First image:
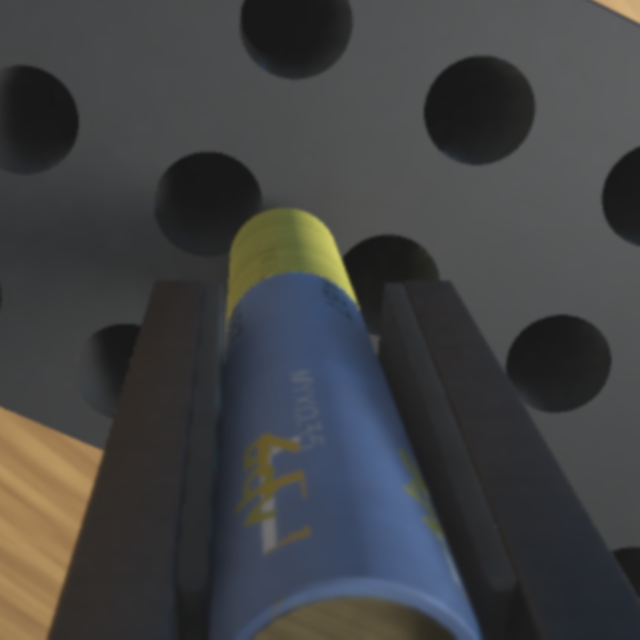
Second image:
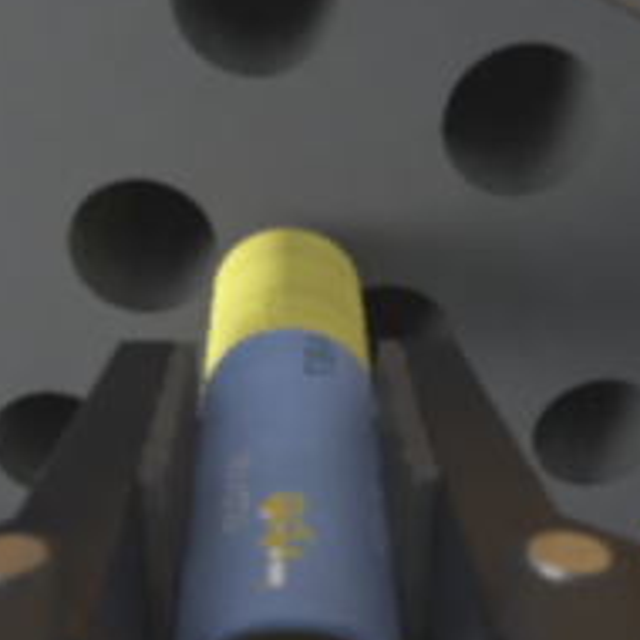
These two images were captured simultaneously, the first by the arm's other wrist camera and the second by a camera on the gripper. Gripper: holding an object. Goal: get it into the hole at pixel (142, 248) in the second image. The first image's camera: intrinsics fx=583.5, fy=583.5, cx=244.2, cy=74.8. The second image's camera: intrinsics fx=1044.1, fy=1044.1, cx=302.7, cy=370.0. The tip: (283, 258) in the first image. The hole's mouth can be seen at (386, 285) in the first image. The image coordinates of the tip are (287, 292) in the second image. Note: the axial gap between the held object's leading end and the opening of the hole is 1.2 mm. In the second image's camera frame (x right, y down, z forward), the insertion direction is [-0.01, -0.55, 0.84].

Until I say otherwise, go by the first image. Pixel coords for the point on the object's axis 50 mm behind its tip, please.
(321, 506)
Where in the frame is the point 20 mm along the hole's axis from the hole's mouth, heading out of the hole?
(420, 353)
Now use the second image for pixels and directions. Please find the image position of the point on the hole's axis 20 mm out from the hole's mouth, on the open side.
(122, 330)
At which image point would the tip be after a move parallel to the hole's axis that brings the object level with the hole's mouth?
(287, 287)
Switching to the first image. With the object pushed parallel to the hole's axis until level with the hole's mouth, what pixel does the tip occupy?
(283, 255)
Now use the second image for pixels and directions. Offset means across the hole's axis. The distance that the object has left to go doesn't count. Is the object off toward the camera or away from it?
away
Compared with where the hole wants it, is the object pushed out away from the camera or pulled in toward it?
Pushed out
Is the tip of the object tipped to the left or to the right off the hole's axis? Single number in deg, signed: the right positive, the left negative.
0
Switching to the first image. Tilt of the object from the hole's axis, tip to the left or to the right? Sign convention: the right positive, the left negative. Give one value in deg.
0
